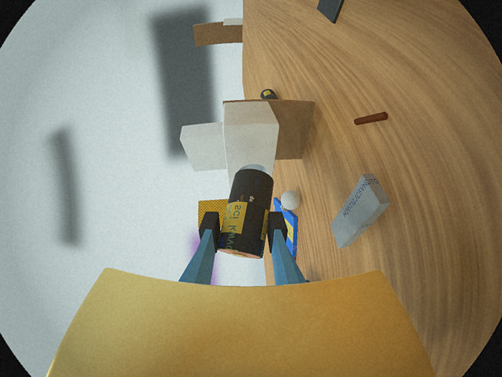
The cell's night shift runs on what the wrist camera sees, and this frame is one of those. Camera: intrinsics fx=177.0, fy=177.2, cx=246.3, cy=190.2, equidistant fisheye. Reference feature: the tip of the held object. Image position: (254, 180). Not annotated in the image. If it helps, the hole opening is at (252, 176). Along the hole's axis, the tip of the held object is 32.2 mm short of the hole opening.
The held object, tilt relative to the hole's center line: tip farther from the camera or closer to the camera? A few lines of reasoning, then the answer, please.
If it were straight, the held object would be seen about 48° from end-on
It's seen about 59° from end-on
Its back end leans 59 - 48 = 11° farther from the camera, so its tip points closer to the camera
So: Closer
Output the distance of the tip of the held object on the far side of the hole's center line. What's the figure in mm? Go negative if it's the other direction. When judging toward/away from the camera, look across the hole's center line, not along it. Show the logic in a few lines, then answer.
Tip at (254, 180), hole at (252, 176)
Gap along the axis ≈ 32.2 mm
Pushed straight in, it lands at (250, 155)
Its miss has a component of 20.6 px closer to the camera
Scale that way ≈ 0.72 px/mm
Offset = 20.6 / 0.72 = 28.6 mm
So: -28.6
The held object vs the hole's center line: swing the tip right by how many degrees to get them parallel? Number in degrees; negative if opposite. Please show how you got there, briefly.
Tip at (254, 180)
50 mm back along its center line: (242, 239)
If it were straight, that would be at (262, 235)
The difference has a component of 21.2 px left
At about 1.45 px/mm, that's 21.2 / 1.45 = 14.6 mm
Its back end leans asin(14.6 / 50) = 17° that way, so its tip points right
So: -17
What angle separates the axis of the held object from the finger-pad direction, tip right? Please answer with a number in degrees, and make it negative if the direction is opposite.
11
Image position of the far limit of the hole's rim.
(253, 186)
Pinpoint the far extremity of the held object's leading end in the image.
(256, 189)
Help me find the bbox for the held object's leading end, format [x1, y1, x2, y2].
[234, 168, 273, 189]
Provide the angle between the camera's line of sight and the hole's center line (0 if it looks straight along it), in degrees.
46
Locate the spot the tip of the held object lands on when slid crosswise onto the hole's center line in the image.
(255, 200)
